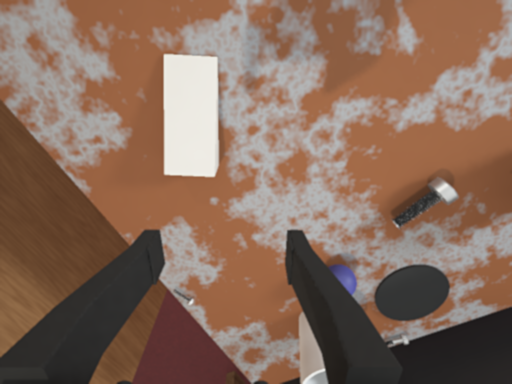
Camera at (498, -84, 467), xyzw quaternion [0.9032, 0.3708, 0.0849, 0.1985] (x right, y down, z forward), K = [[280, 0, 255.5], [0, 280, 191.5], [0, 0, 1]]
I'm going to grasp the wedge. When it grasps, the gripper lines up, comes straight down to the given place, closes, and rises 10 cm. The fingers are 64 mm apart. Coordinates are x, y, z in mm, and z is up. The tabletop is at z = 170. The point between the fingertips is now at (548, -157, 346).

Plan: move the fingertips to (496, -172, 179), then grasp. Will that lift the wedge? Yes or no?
Yes
